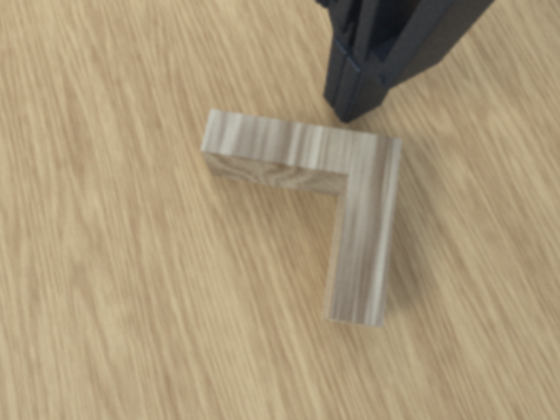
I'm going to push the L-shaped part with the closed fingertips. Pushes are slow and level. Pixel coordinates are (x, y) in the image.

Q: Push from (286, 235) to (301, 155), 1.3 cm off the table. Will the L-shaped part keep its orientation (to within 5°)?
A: No.
